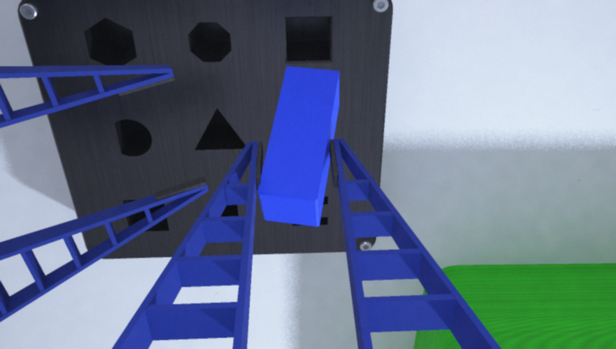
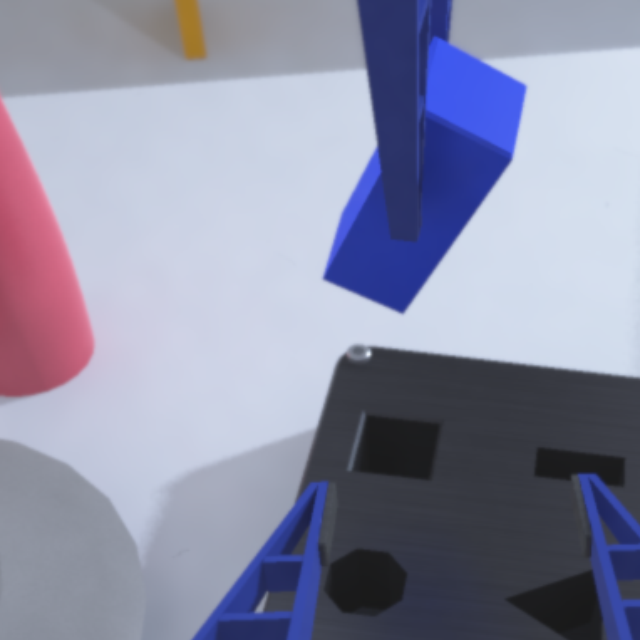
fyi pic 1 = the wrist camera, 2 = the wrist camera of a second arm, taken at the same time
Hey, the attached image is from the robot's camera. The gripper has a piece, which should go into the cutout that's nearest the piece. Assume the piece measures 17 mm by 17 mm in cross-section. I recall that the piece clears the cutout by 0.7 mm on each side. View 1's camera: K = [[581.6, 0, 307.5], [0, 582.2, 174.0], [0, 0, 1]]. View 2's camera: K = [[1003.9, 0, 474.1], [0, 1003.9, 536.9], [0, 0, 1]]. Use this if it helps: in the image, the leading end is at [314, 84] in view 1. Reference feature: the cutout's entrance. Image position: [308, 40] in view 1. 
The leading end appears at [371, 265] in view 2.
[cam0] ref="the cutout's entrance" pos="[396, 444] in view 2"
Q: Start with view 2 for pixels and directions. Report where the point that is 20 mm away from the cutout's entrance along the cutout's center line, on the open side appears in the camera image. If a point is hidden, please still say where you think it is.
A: [395, 383]
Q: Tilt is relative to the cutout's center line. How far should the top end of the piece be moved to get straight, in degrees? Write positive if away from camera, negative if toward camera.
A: +16.6°
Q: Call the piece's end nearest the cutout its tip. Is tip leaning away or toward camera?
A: away
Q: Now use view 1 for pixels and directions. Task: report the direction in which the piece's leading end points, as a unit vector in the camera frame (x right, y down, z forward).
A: [0.16, -0.84, 0.51]
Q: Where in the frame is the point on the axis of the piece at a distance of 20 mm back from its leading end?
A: [304, 133]
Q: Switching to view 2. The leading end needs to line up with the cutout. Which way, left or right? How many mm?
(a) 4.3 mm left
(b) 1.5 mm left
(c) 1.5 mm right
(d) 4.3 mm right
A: d
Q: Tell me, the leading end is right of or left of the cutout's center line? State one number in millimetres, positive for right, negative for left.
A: -4.3
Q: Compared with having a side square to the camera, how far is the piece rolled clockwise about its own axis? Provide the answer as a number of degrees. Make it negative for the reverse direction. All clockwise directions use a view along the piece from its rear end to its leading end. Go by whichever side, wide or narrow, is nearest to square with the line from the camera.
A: -12.6
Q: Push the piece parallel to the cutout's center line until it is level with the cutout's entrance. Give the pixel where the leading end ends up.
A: [378, 442]
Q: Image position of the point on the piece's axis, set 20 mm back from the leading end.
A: [409, 203]
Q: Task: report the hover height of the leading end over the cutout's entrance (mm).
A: 51.3
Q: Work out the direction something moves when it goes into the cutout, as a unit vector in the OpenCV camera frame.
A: [-0.05, 0.60, 0.80]
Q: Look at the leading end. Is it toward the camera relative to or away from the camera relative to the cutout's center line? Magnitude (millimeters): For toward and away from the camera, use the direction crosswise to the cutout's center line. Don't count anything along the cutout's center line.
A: 0.9 mm away
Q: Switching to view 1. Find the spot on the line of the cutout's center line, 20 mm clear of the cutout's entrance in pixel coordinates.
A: [310, 59]
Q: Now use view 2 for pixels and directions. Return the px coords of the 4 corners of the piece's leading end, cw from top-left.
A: [342, 219], [414, 251], [399, 312], [324, 280]
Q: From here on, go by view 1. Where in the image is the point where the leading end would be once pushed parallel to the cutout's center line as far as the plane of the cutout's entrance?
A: [308, 29]
